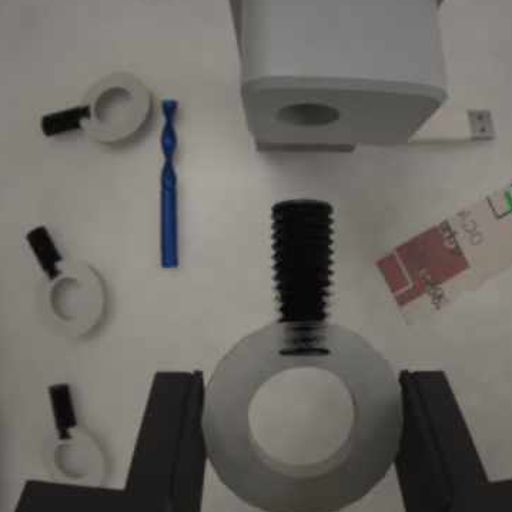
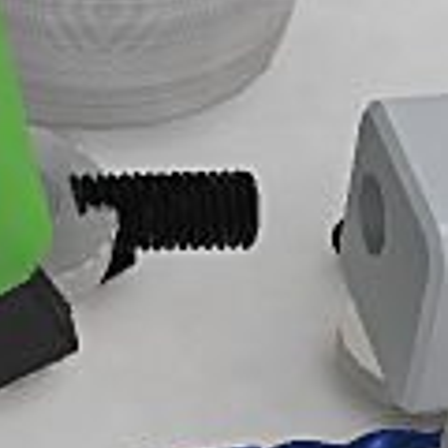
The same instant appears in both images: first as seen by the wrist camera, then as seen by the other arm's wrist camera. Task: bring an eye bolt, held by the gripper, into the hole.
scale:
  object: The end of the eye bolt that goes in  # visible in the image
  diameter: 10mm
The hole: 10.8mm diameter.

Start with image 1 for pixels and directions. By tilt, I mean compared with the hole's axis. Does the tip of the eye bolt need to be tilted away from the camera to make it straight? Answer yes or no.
no

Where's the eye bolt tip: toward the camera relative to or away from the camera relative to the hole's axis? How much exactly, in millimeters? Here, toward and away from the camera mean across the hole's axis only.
toward, 1.7 mm

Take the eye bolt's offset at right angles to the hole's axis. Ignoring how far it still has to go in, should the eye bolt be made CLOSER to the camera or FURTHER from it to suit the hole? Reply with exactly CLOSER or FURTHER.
FURTHER

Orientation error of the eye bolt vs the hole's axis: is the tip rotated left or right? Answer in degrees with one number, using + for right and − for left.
-1
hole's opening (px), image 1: (307, 115)
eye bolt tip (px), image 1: (302, 206)
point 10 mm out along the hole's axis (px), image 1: (308, 173)
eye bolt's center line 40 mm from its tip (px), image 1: (302, 462)
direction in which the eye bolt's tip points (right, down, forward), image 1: [0.00, -1.00, -0.01]
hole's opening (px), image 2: (371, 214)
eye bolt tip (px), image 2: (248, 209)
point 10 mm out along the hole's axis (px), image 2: (294, 221)
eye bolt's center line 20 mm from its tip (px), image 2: (91, 213)
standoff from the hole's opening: 15.8 mm
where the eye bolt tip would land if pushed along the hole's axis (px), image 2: (371, 198)
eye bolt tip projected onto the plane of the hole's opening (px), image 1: (301, 112)
